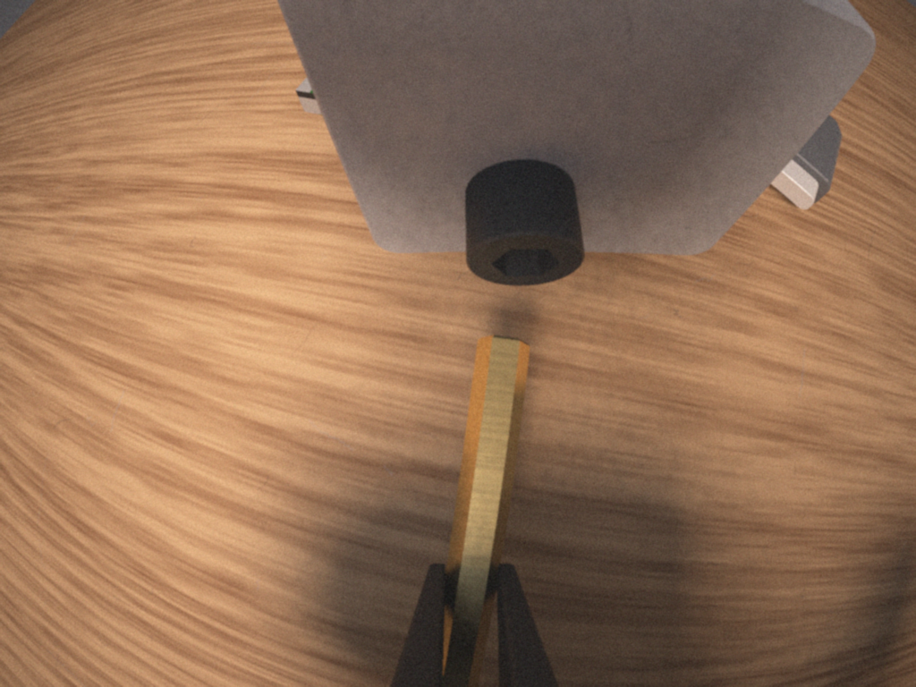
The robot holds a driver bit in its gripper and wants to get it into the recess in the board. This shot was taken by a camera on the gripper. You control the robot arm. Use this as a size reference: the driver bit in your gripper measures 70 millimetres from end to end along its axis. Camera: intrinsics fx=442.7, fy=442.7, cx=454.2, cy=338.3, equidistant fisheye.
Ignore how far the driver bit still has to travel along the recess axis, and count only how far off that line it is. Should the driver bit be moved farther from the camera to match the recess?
No
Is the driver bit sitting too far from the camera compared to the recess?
Yes
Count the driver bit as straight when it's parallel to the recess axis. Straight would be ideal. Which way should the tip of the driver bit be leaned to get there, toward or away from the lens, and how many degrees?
Away from the lens, 5.0°
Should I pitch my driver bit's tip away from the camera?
Yes.
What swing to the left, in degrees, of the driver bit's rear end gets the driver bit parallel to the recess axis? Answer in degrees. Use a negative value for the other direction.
-8.6
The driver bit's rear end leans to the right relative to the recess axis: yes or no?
no
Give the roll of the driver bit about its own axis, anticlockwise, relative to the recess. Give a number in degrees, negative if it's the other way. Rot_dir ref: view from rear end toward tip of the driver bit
-1.6
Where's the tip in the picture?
(504, 340)
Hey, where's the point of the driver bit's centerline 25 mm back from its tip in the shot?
(485, 488)
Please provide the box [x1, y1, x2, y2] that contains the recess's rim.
[492, 249, 558, 276]
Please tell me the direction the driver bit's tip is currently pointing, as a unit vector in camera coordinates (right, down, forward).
[0.13, -0.97, 0.18]
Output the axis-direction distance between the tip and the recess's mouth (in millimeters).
6 mm
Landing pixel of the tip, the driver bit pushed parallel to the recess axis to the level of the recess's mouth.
(503, 306)
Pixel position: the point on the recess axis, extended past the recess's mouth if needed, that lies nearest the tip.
(528, 303)
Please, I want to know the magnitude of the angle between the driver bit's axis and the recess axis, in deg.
9.9 deg
